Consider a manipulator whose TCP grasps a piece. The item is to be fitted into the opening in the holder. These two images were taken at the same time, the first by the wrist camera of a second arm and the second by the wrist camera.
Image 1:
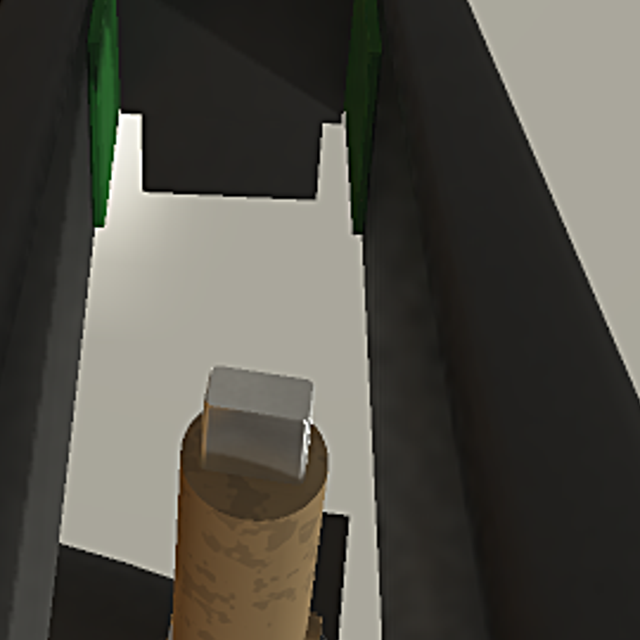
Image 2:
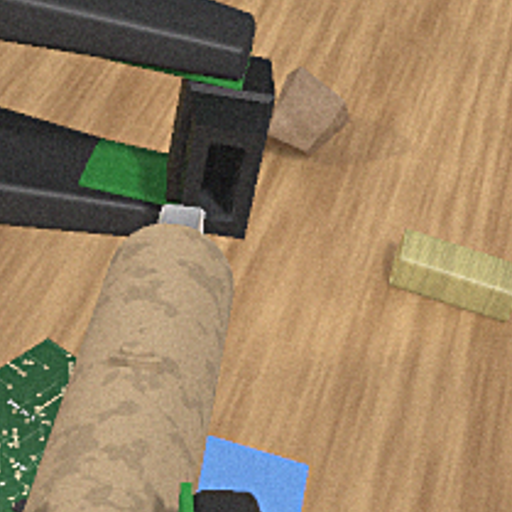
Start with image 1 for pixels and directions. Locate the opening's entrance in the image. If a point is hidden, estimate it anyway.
[232, 153]

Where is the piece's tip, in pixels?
[260, 392]

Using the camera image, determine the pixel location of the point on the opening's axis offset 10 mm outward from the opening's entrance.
[230, 221]

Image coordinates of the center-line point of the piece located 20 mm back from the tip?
[249, 512]

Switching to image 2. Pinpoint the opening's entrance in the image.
[221, 183]

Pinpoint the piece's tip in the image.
[180, 246]

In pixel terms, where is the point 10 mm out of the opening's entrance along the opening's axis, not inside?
[222, 214]

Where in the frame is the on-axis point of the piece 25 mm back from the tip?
[152, 352]

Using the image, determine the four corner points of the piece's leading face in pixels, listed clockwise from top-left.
[163, 204], [204, 208], [197, 287], [158, 282]

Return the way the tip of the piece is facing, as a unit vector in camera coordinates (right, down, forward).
[0.15, -0.50, 0.85]

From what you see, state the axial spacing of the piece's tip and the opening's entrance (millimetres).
29.3

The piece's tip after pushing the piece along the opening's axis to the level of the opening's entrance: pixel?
[182, 151]

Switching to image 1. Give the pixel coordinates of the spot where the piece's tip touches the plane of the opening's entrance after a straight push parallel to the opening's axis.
[270, 209]

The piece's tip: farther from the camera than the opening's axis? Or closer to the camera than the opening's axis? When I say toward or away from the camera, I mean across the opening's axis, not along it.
closer

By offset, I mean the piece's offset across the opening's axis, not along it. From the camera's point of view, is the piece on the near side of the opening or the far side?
The near side.

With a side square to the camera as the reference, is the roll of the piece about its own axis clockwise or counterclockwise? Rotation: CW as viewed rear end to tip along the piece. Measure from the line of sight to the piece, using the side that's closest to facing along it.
counterclockwise

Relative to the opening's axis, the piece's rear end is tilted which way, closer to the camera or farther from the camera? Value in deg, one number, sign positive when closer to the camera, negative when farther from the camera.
6

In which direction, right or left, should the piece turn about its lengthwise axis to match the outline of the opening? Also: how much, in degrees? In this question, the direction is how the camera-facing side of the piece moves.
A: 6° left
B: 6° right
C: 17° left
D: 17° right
B

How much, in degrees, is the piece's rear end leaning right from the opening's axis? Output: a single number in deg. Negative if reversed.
-1

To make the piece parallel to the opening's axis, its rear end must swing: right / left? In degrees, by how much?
1° right
